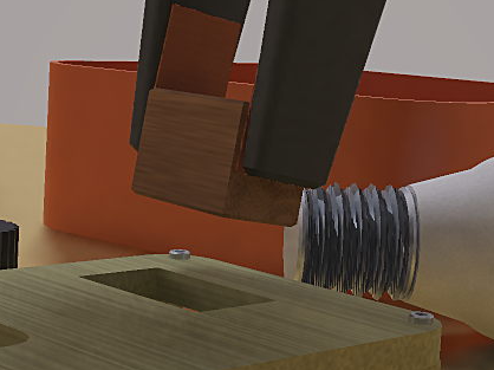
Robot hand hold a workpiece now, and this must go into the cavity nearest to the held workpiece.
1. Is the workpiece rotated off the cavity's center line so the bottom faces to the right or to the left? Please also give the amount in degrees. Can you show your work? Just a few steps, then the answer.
Bottom at x=210, y=210
20 mm back along its center line: x=230, y=107
If it were straight, that would be at x=216, y=106
The difference has a component of 13.5 px to the right
At about 5.23 px/mm, that's 13.5 / 5.23 = 2.6 mm
Its back end leans asin(2.6 / 20) = 7° that way, so its bottom points to the left
So: Left, 7°
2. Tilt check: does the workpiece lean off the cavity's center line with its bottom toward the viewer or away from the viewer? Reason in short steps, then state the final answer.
If it were straight, the workpiece would be seen about 81° from end-on
It's seen about 87° from end-on
Its back end leans 87 - 81 = 6° away from the viewer, so its bottom points toward the viewer
So: Toward
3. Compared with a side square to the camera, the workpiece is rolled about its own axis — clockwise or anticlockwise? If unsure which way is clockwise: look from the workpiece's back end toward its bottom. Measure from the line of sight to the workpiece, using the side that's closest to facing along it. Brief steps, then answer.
Across its bottom, its midline runs from x=177, y=205 to x=243, y=214
Square to the camera, that would run from x=170, y=202 to x=251, y=217
So it's rolled about 35° anticlockwise
So: Anticlockwise
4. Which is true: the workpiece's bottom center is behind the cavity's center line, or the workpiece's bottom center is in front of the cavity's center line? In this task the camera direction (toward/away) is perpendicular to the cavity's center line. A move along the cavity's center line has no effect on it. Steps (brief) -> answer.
Bottom at x=210, y=210, cavity at x=175, y=288
Gap along the axis ≈ 13.7 mm
Pushed straight in, it lands at x=206, y=279
Its miss has a component of 10.2 px away from the viewer
Scale that way ≈ 1.07 px/mm
Offset = 10.2 / 1.07 = 9.5 mm
So: Behind
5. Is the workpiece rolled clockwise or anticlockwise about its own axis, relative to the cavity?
Clockwise
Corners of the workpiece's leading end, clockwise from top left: x=135, y=193, x=200, y=203, x=290, y=227, x=222, y=217
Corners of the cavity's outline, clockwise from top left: x=77, y=276, x=157, y=267, x=277, y=300, x=195, y=312
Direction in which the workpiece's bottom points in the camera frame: [-0.18, 0.98, 0.02]
